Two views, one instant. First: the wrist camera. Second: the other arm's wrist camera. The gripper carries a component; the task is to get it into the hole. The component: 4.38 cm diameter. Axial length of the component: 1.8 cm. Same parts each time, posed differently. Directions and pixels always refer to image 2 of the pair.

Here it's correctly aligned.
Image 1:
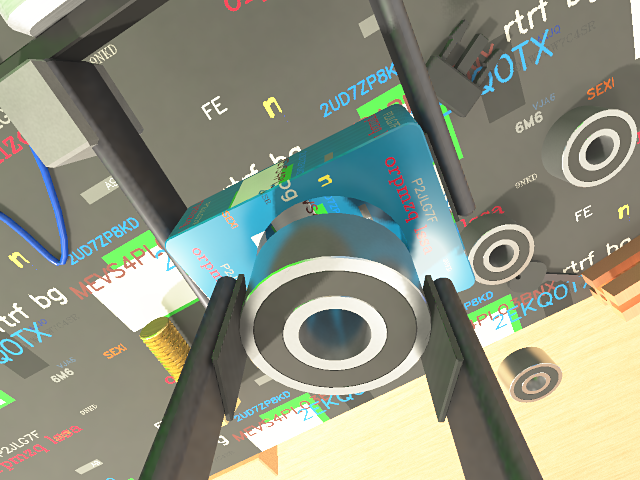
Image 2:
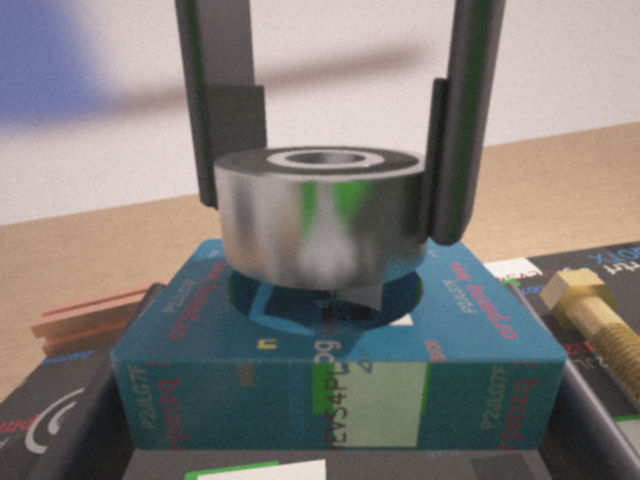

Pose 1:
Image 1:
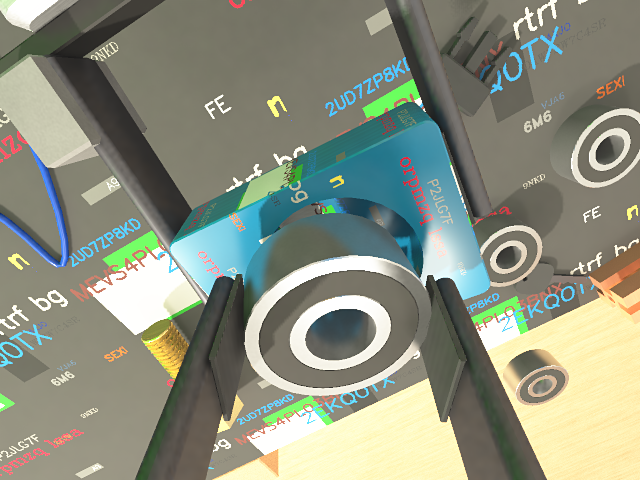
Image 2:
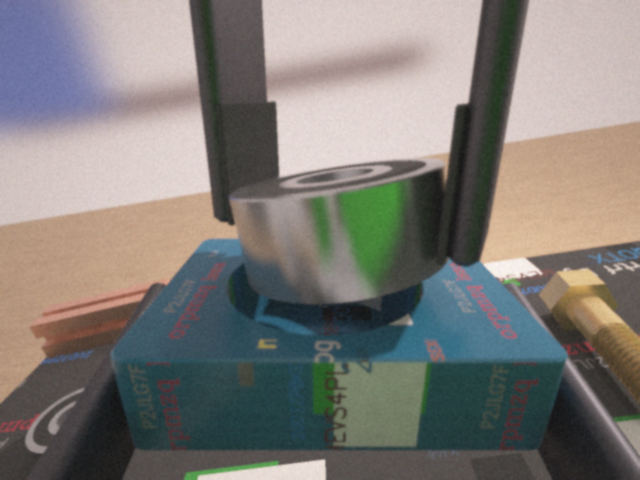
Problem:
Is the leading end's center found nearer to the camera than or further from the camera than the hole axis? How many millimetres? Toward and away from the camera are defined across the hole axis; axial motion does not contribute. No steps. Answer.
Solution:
Nearer, 0.8 mm

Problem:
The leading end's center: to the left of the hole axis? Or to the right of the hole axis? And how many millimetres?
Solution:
Right, 4.8 mm

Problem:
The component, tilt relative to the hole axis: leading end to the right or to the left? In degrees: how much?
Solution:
Right, 9°

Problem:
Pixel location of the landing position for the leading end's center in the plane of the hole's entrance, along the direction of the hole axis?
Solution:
(345, 280)

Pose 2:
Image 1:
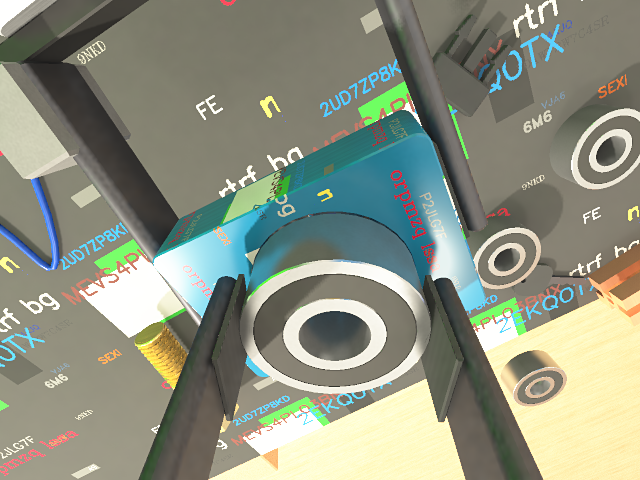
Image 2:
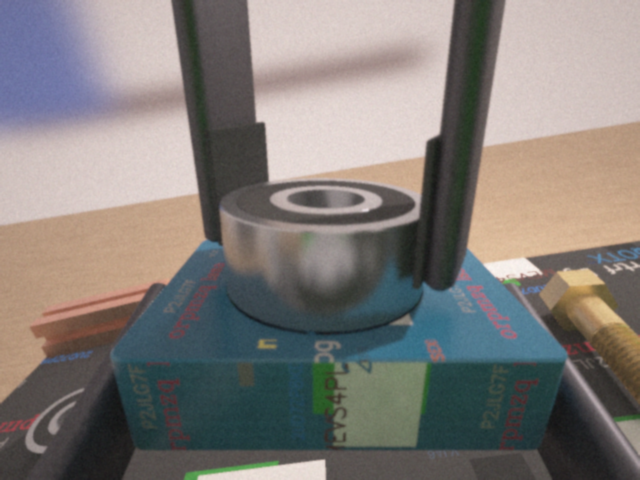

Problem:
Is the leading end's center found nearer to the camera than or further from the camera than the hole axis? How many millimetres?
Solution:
0.0 mm

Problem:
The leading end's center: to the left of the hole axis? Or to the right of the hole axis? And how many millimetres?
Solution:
Left, 0.1 mm

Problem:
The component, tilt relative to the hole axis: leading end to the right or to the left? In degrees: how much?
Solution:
Left, 1°

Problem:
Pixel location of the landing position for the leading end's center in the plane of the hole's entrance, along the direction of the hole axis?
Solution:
(324, 278)

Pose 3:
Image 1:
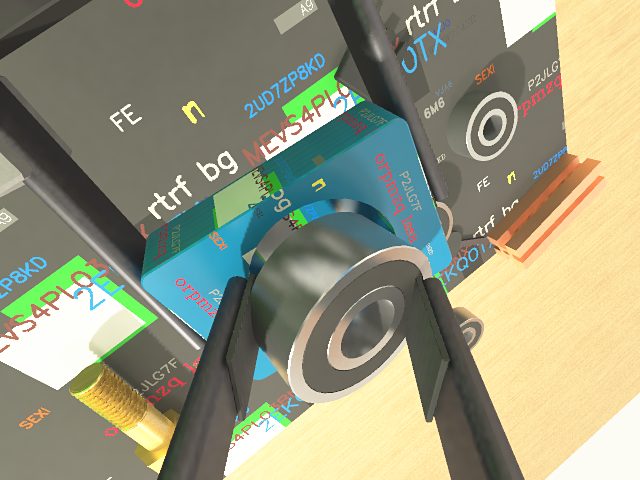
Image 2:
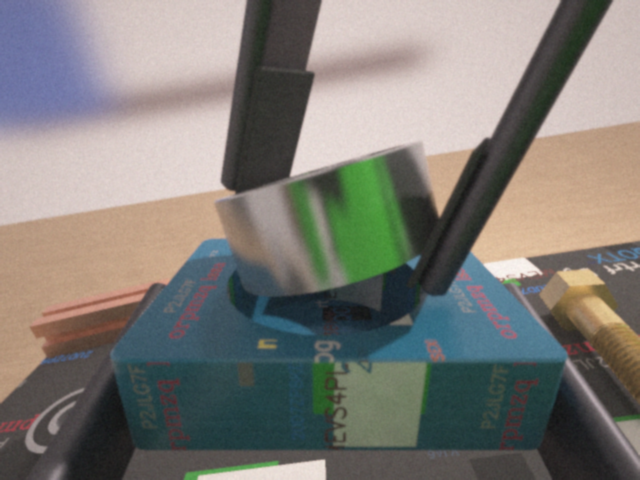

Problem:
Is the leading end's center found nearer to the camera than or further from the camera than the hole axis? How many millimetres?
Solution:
Nearer, 1.5 mm

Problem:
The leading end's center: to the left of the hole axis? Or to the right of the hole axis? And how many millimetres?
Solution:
Right, 3.3 mm

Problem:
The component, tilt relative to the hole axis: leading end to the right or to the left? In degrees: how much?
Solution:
Right, 16°

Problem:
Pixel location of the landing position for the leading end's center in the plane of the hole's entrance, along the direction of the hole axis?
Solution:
(339, 281)

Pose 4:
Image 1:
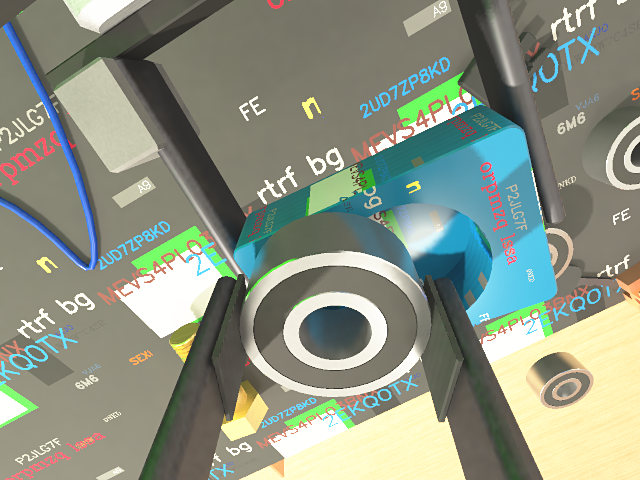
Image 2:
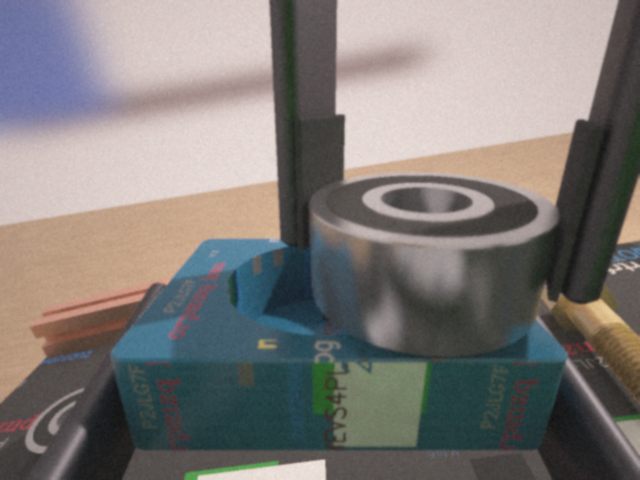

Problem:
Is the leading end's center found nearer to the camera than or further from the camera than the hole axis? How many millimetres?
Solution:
Nearer, 5.5 mm

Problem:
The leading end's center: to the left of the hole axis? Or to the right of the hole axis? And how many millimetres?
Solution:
Right, 20.1 mm

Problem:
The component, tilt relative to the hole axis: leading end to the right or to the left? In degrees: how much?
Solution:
Right, 1°

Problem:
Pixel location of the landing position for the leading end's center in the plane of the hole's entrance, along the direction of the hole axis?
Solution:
(416, 296)

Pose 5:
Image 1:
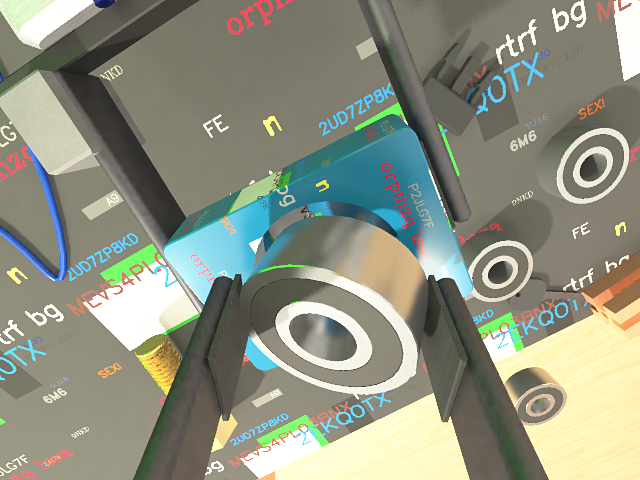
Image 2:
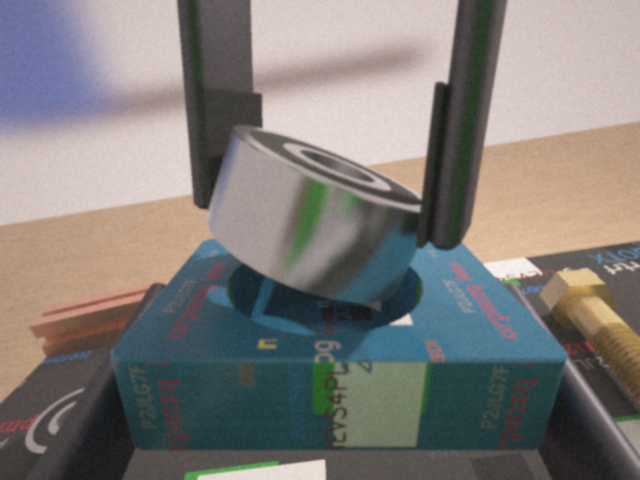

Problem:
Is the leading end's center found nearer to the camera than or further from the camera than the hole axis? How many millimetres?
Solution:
Further, 0.1 mm

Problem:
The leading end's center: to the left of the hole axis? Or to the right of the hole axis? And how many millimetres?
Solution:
Left, 4.1 mm

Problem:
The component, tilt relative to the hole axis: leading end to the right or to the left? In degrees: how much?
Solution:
Left, 21°

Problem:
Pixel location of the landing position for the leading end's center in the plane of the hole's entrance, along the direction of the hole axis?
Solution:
(307, 278)
